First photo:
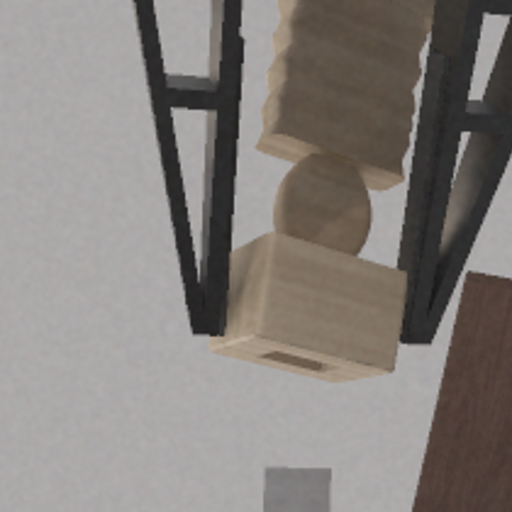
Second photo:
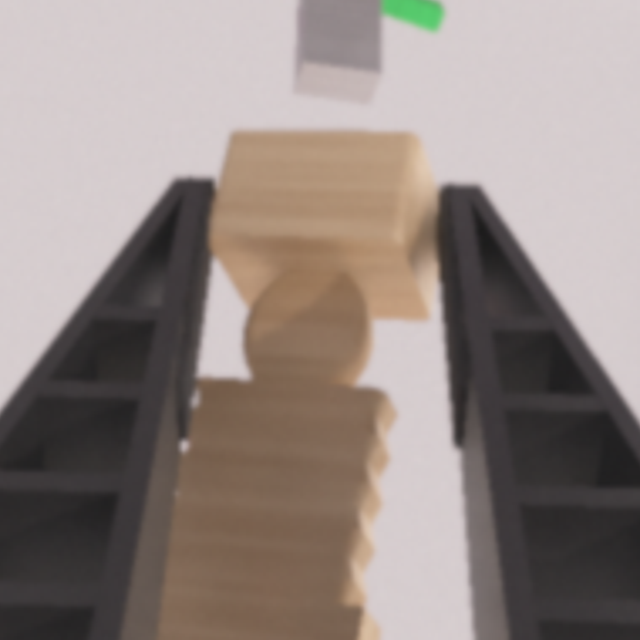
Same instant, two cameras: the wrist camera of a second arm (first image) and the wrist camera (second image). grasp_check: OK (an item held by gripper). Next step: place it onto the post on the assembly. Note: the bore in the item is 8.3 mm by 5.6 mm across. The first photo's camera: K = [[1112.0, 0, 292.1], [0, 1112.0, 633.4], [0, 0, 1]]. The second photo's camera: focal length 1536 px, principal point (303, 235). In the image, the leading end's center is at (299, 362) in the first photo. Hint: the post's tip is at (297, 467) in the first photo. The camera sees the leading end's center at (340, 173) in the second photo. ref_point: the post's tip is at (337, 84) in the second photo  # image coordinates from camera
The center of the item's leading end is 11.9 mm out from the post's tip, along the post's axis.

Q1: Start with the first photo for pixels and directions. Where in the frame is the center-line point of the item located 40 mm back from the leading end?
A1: (355, 4)

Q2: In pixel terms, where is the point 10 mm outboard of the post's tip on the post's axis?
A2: (299, 380)

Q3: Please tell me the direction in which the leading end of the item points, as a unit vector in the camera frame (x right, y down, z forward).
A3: [-0.16, 0.99, 0.05]

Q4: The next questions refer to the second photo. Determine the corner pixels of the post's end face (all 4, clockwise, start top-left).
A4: (303, 62), (382, 74), (370, 104), (293, 94)

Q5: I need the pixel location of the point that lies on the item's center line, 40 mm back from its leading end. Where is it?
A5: (254, 602)

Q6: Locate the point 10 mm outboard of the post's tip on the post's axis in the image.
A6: (335, 169)

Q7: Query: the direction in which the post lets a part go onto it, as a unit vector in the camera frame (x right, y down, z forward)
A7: [0.03, -0.84, 0.54]

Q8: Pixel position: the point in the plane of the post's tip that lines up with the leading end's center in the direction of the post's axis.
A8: (343, 71)

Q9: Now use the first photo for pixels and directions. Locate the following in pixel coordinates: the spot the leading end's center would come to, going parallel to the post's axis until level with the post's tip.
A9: (296, 467)

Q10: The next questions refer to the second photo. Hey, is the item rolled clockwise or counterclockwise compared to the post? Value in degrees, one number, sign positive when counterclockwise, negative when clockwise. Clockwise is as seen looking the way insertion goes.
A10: 25

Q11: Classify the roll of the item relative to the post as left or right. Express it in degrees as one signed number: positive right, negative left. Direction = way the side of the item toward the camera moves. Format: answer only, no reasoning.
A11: -25

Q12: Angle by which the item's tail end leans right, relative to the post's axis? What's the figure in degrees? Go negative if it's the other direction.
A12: -9

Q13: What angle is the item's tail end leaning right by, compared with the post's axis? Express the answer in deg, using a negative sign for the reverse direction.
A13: -9

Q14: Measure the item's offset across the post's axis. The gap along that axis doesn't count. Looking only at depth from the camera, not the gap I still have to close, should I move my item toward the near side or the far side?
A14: Toward the far side.

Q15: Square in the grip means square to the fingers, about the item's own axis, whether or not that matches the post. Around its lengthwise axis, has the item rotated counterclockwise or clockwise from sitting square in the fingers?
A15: counterclockwise

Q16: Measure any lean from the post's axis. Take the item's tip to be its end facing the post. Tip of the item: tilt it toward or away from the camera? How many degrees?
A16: Away, 4°

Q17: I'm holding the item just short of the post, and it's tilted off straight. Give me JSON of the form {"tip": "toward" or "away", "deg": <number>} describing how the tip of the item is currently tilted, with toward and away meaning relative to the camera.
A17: {"tip": "toward", "deg": 4}
